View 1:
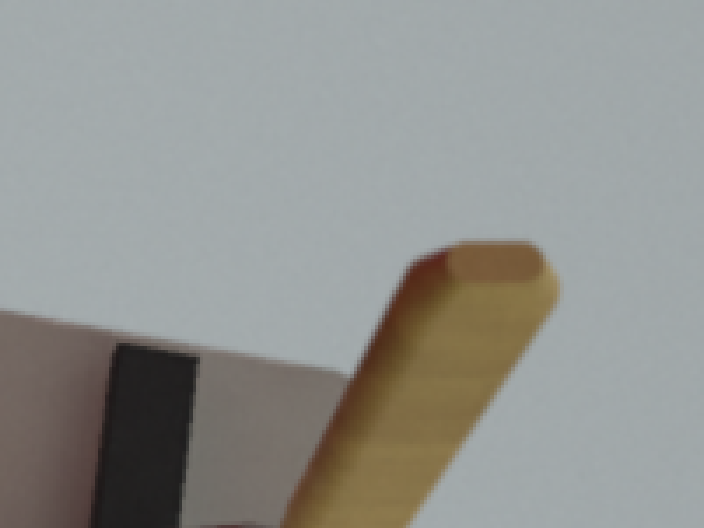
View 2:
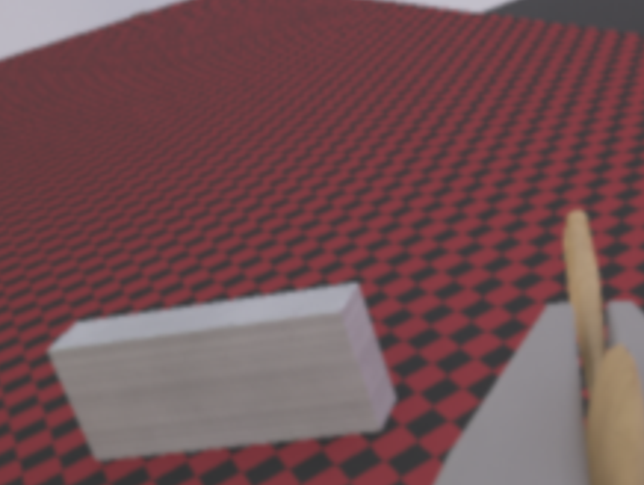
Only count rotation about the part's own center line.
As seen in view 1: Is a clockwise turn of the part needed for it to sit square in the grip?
yes

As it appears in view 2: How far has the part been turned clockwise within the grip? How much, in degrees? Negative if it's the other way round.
9
